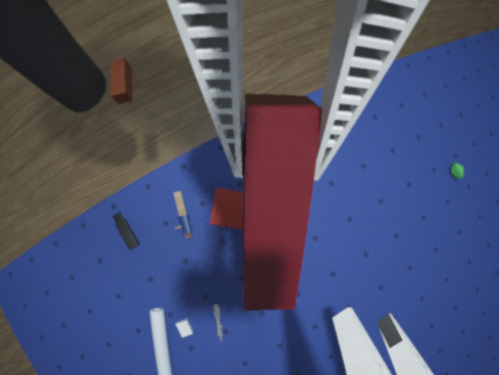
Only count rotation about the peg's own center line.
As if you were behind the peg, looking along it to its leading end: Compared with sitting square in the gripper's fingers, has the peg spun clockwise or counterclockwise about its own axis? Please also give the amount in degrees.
Counterclockwise, 4°
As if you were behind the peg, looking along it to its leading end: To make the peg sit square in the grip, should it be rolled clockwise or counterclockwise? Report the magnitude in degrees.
Clockwise, 4°
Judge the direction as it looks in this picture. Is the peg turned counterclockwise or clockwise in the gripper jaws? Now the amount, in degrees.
Counterclockwise, 4°
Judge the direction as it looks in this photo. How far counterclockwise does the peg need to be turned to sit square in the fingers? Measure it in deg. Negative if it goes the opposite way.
-4
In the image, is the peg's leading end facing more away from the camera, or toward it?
Away
